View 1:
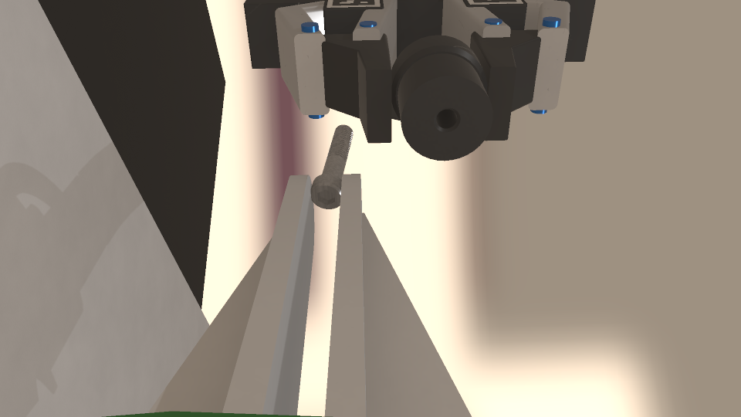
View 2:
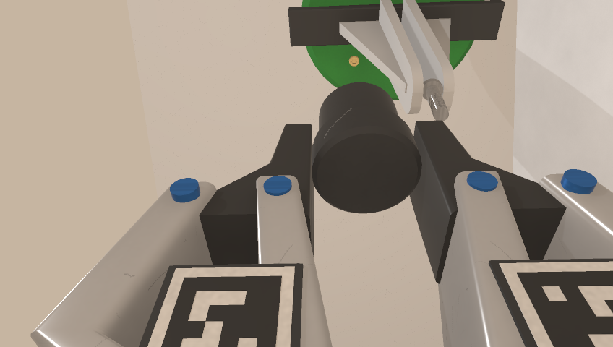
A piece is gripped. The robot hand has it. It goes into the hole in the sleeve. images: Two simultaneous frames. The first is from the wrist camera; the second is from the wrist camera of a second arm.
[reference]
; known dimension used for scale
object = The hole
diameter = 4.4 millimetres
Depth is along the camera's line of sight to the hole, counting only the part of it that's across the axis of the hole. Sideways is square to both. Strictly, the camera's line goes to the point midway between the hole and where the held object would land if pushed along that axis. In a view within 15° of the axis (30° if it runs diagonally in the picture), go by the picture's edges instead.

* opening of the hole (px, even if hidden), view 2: (357, 118)
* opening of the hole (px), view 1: (447, 120)
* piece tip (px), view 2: (441, 114)
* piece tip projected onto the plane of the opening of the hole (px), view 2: (443, 119)
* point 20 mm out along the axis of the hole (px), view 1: (460, 165)
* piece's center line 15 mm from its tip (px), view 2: (433, 95)
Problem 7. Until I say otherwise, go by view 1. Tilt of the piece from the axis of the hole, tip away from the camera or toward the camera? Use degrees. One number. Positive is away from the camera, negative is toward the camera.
-6
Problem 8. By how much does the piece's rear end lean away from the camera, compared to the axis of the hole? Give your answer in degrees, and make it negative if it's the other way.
6
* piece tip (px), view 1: (344, 132)
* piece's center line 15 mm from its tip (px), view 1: (332, 175)
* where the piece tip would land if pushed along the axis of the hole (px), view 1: (344, 127)
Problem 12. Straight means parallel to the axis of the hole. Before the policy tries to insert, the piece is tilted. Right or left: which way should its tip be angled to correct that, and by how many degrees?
Left, 8 degrees
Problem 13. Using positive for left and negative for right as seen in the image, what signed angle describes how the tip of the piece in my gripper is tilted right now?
-8°
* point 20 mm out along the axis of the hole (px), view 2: (351, 84)
